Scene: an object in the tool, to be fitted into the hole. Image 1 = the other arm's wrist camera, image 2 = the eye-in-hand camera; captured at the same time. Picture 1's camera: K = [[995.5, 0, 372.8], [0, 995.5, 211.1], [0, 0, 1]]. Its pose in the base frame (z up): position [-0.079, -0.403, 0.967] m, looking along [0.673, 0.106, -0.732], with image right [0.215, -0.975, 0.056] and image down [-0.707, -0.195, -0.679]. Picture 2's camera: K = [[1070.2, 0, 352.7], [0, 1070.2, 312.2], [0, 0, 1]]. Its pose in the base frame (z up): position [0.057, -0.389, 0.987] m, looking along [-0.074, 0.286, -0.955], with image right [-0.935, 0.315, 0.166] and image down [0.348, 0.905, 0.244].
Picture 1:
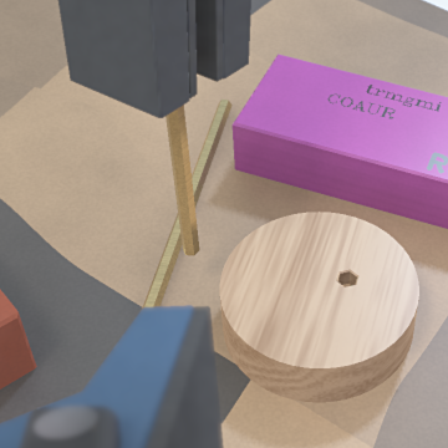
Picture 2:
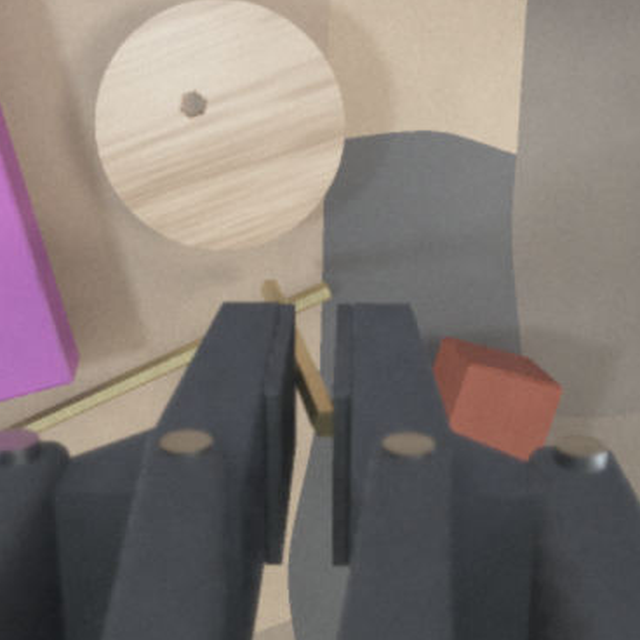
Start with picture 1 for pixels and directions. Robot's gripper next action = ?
Twist the object 19° counterclockwise, as seen from its back end. Move the object 34.2 mm right and 9.5 mm toward the camera. Then guide it straight in.
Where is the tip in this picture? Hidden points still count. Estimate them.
(191, 250)
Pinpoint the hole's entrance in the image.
(347, 278)
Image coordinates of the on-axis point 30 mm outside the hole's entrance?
(353, 182)
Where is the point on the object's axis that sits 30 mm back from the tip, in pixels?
(179, 153)
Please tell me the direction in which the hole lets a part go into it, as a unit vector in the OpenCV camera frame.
[-0.06, 0.68, 0.73]
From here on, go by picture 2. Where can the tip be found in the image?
(270, 288)
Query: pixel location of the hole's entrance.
(193, 104)
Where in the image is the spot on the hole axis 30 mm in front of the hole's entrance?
(198, 116)
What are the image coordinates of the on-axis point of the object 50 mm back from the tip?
(303, 368)
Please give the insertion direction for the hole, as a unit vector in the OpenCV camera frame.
[-0.17, -0.24, 0.96]
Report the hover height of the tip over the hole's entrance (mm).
0.2 mm
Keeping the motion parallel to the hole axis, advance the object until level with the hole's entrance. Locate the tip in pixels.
(270, 288)
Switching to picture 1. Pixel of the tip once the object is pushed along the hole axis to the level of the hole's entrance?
(191, 251)
